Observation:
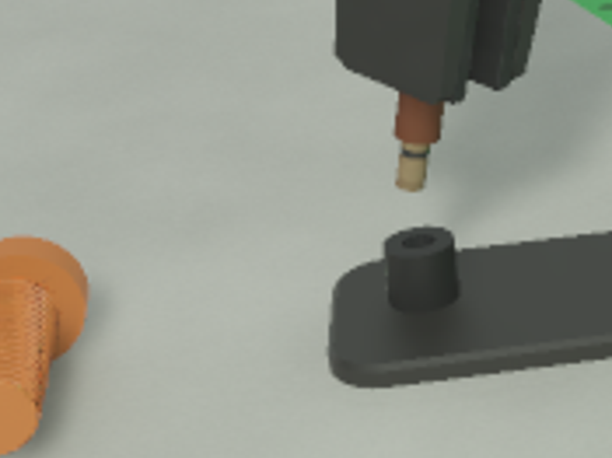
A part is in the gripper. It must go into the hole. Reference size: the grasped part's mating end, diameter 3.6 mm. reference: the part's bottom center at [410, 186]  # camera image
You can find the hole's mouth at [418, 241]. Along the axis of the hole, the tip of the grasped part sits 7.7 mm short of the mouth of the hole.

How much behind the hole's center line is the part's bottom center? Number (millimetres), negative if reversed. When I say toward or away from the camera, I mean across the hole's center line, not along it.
-0.1
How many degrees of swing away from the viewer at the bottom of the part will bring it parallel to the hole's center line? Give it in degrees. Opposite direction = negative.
0.0
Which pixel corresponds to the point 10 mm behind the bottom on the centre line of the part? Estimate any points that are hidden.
[420, 112]
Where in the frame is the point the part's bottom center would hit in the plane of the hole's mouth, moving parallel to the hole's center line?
[416, 242]
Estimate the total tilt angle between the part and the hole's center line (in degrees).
13.0
